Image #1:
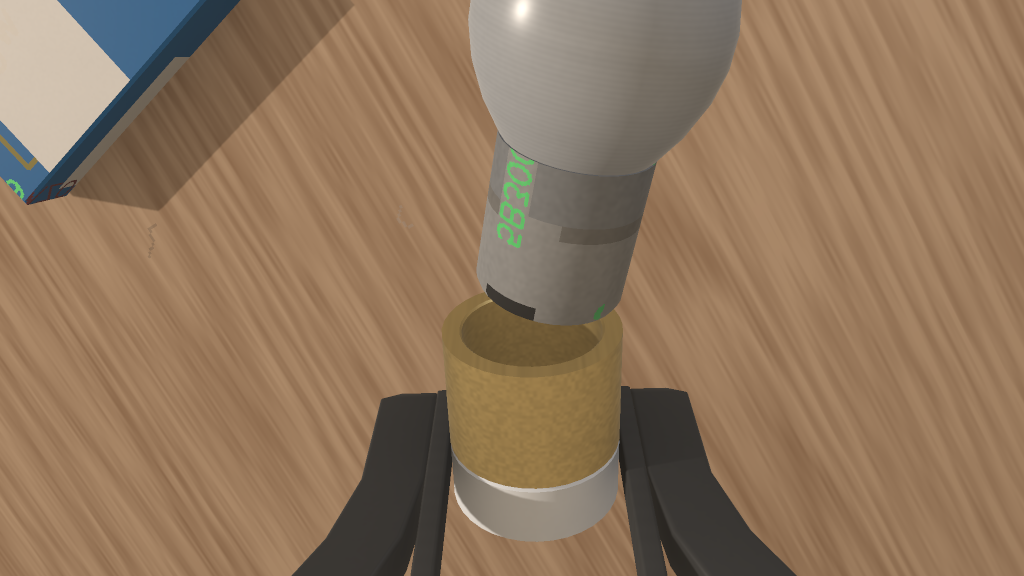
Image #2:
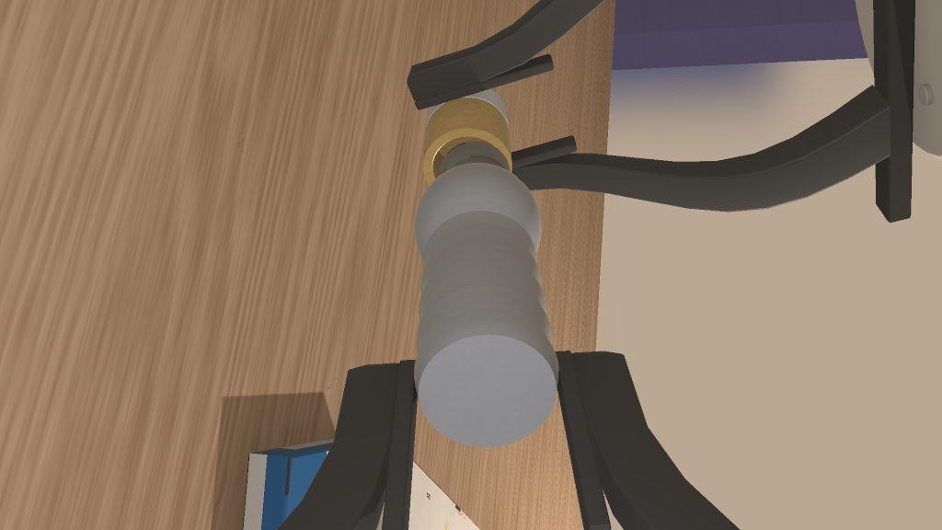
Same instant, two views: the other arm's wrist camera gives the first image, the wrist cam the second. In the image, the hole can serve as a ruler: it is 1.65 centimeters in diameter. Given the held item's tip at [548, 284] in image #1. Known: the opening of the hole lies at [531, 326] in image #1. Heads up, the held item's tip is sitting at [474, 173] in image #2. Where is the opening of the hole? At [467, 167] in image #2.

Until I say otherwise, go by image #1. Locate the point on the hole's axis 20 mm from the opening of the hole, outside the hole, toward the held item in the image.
[527, 163]
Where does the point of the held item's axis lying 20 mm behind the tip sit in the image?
[583, 114]
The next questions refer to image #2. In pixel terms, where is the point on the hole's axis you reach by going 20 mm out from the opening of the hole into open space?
[468, 216]
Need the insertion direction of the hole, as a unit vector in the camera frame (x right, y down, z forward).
[-0.01, -0.63, 0.78]
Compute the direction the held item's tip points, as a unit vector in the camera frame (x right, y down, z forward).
[-0.02, -0.46, 0.89]
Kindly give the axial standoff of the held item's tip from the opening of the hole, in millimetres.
6.7
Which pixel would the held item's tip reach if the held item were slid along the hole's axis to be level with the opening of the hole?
[474, 158]
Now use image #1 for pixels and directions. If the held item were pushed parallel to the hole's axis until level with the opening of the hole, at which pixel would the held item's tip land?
[549, 336]
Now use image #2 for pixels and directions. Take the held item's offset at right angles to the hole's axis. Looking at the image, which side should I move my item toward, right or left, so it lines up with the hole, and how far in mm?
Left, 1.6 mm
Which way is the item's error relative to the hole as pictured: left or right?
Right
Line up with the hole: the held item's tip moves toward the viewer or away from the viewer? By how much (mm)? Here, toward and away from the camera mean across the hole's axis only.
2.5 mm away
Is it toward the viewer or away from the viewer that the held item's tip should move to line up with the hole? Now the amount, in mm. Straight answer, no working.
2.5 mm away
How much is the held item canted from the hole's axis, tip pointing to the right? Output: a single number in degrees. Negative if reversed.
-1
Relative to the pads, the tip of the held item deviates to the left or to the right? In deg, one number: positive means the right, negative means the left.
0
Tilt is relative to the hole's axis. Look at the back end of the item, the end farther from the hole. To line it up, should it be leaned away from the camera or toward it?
Away
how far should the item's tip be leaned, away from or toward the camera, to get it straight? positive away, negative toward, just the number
-11°
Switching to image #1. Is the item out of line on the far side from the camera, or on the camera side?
On the camera side, 2.3 mm.
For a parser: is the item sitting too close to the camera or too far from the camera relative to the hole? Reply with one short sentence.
It is too close to the camera.
